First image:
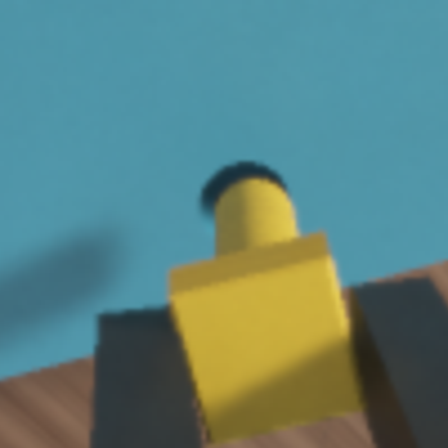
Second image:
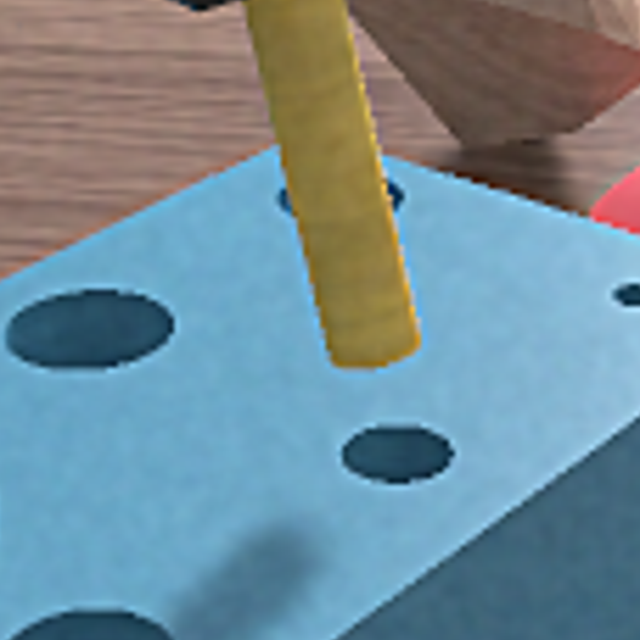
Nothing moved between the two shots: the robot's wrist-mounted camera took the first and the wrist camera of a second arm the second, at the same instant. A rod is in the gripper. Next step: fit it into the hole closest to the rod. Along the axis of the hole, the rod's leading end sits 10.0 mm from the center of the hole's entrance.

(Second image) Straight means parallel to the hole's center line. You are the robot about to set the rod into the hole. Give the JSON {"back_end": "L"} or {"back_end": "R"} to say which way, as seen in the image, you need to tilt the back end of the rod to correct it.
{"back_end": "R"}

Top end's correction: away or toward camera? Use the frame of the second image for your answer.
toward

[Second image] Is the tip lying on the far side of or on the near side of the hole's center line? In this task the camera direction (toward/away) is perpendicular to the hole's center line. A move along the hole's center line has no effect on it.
far side

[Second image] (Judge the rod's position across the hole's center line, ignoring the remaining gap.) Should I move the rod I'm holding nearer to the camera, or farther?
I should move it nearer.
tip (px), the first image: [253, 219]
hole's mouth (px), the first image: [244, 204]
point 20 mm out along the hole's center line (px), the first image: [268, 284]
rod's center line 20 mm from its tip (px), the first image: [259, 269]
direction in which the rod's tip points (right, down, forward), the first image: [-0.01, -0.37, 0.93]
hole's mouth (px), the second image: [397, 453]
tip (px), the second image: [375, 349]
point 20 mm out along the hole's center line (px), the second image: [395, 263]
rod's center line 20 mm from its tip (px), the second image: [327, 149]
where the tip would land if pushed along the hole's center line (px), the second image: [376, 442]
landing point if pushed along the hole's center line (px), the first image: [242, 181]
